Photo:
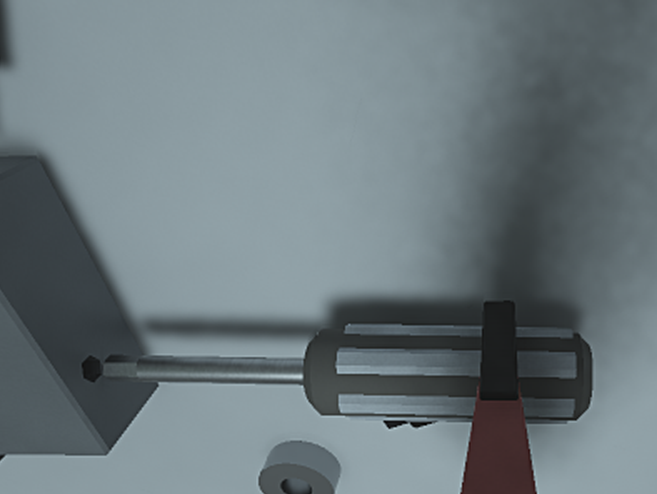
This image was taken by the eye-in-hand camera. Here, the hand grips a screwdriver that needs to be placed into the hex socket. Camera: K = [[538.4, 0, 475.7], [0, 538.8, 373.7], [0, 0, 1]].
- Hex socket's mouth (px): (91, 368)
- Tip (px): (110, 368)
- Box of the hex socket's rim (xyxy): [81, 355, 101, 382]
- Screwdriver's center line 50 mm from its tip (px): (285, 371)
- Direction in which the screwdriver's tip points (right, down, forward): [-1.00, -0.02, 0.03]
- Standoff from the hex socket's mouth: 3 mm
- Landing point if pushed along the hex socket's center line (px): (100, 368)
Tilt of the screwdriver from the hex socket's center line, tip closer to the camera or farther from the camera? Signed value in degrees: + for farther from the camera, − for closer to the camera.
-1
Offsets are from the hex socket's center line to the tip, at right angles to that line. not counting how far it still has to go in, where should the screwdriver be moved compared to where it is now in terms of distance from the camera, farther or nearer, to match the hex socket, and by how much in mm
nearer, 3 mm
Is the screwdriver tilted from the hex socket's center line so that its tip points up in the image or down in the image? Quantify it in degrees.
Up, 1°
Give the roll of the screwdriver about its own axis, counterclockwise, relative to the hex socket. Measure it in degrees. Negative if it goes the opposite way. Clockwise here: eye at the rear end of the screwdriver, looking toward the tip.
-3
